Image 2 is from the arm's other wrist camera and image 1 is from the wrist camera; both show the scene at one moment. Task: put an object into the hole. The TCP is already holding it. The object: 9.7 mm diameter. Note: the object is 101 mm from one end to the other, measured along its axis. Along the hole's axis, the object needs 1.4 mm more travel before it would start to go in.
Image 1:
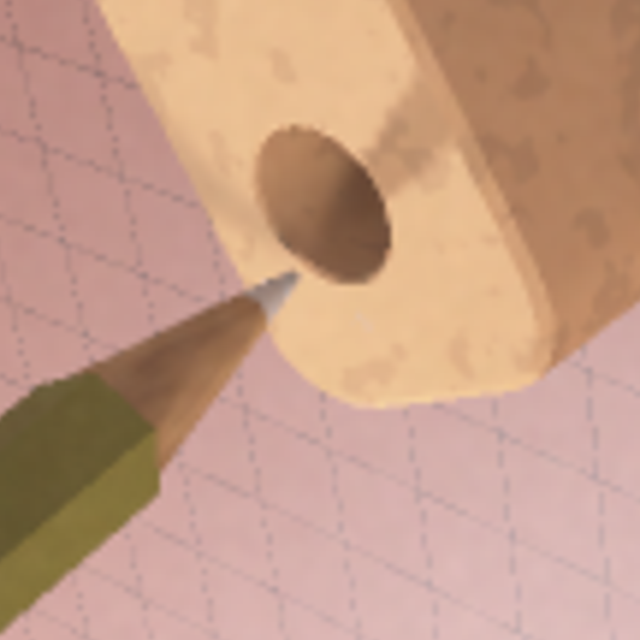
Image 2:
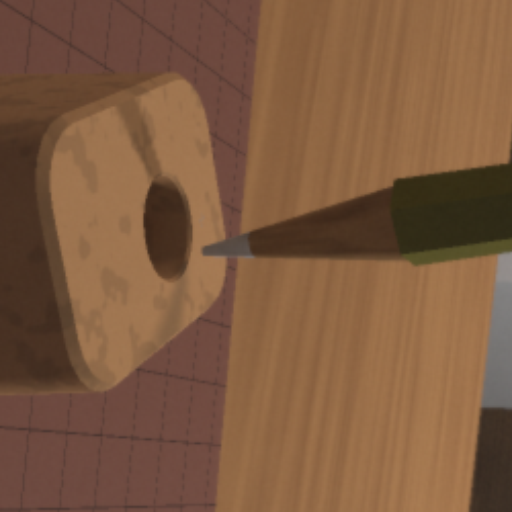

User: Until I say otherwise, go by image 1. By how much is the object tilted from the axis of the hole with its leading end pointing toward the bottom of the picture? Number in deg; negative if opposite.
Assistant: -3
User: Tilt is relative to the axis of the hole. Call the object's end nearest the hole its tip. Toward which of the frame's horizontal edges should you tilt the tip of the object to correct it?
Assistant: Toward the bottom edge
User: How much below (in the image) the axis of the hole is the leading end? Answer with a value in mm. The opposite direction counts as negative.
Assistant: 2.7
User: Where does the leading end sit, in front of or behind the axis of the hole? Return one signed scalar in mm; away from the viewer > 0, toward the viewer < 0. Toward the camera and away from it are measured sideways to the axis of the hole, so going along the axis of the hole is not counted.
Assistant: 4.6
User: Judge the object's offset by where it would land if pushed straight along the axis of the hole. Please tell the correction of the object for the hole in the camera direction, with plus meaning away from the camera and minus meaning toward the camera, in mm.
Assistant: -4.6 mm
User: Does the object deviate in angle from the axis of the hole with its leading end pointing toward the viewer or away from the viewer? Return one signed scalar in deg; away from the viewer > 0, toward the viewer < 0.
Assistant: 6
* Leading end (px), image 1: (294, 275)
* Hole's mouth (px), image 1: (320, 204)
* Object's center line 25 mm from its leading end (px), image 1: (62, 470)
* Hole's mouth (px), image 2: (168, 227)
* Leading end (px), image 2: (203, 251)
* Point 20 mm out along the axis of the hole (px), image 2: (368, 223)
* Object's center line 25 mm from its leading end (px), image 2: (440, 217)
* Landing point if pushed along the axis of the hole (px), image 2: (189, 251)
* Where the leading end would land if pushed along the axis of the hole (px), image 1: (309, 265)
